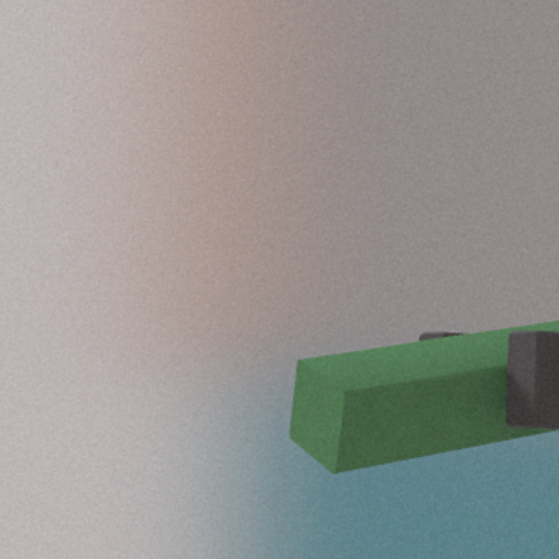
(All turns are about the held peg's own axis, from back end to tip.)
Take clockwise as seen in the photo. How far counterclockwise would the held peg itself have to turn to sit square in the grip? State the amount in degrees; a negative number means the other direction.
23

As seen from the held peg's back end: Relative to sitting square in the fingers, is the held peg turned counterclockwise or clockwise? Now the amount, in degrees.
23° counterclockwise

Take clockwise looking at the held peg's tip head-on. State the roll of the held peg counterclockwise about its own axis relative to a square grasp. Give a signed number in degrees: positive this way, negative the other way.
-23

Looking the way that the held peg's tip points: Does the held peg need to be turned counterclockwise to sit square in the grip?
no
